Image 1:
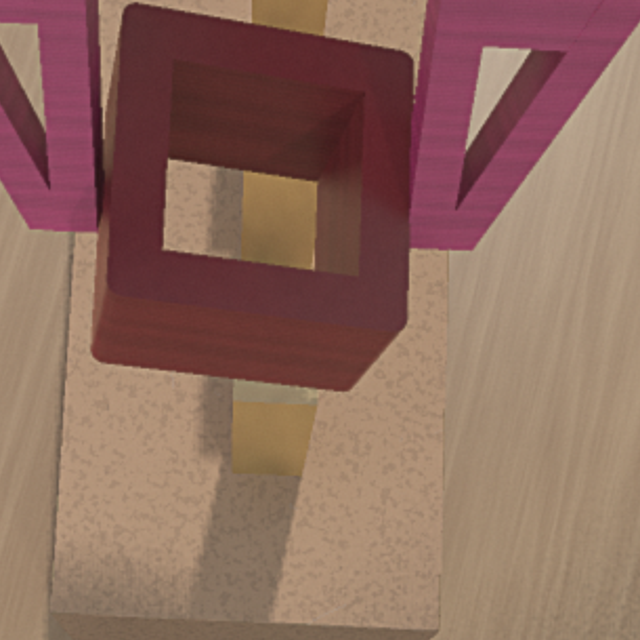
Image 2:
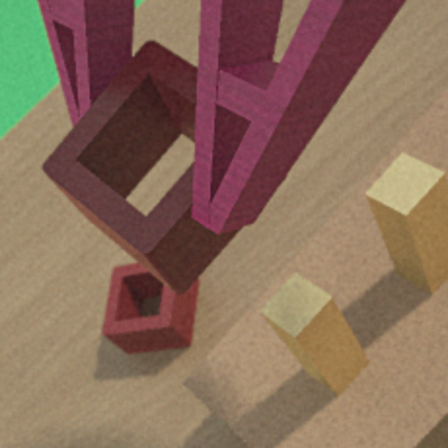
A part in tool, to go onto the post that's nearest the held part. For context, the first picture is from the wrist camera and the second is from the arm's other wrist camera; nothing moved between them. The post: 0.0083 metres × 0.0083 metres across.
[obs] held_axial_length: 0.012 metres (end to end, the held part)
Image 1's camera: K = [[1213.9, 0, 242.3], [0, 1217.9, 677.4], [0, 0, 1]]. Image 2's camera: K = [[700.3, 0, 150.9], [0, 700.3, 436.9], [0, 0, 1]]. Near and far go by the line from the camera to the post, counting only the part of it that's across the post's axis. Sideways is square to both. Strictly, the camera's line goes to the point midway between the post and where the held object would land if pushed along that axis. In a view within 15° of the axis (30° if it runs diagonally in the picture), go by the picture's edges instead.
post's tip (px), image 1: (277, 362)
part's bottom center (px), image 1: (230, 251)
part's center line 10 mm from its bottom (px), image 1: (260, 182)
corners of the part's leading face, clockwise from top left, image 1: (105, 104), (362, 146), (354, 395), (89, 363)
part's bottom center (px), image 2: (181, 197)
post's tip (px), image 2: (294, 304)
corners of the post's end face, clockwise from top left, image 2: (295, 272), (332, 296), (294, 337), (259, 311)
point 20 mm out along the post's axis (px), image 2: (246, 232)
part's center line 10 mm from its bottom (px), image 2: (153, 151)
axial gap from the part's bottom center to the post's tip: 0.0288 m
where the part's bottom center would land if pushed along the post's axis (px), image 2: (262, 304)
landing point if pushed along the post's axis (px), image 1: (229, 389)
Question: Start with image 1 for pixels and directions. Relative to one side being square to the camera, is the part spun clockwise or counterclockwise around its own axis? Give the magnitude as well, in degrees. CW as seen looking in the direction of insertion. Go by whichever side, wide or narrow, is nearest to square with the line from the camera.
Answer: 19° counterclockwise
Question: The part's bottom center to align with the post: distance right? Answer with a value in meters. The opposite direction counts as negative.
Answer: 0.0045
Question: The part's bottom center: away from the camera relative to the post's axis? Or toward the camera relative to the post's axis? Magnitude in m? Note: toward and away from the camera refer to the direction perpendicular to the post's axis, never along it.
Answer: 0.0031 m toward
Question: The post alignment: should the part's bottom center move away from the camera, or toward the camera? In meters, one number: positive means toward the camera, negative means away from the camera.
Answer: -0.0031
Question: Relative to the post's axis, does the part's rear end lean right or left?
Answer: right
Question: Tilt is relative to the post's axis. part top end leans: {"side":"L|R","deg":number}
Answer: {"side":"R","deg":11}
